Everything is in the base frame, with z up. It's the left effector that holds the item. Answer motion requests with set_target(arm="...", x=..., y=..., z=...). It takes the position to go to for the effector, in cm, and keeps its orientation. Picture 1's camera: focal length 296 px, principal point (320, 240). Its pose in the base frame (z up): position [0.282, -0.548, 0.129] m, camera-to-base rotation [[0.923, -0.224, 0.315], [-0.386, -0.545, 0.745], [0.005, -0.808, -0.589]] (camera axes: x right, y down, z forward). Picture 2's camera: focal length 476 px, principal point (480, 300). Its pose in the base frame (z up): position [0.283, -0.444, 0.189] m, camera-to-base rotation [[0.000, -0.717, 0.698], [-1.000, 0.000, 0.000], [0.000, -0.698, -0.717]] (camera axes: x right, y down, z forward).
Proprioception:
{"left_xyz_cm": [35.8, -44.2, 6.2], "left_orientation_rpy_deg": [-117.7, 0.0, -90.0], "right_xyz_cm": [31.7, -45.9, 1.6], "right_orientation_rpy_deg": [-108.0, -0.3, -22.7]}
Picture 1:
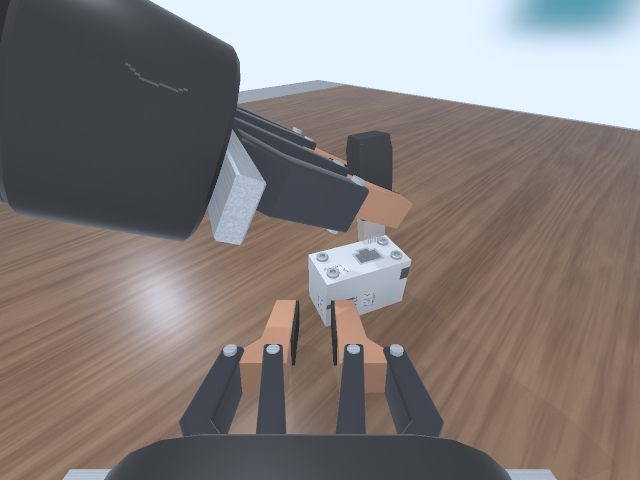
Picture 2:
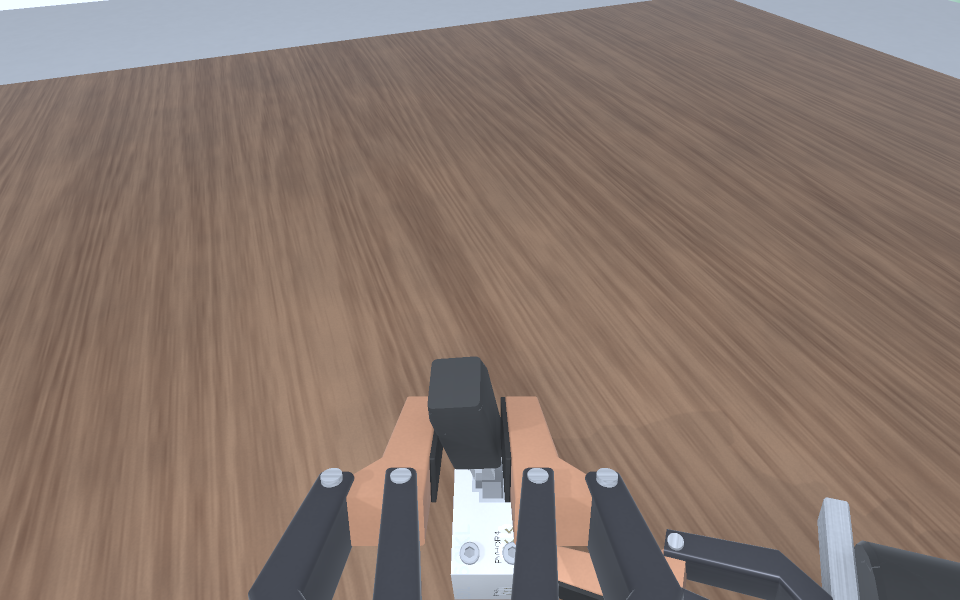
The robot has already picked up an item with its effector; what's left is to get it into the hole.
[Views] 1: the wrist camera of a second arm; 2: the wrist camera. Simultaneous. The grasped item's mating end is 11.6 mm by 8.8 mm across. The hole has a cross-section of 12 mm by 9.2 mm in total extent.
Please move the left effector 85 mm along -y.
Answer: set_target(arm="left", x=35.8, y=-52.7, z=6.2)
